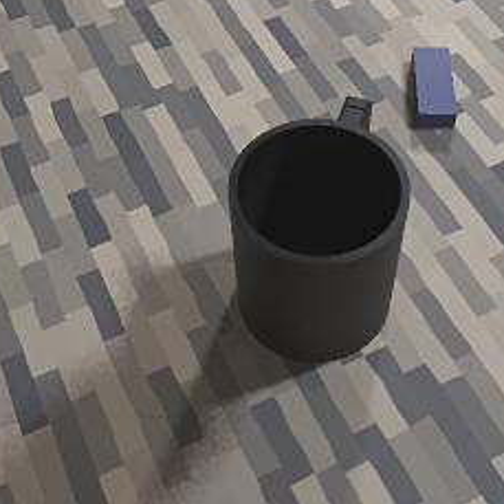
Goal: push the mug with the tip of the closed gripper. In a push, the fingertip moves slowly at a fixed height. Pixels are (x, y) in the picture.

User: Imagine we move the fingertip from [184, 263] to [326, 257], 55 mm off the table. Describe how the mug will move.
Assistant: It slides, and turns counterclockwise by about 35° (seen from above).
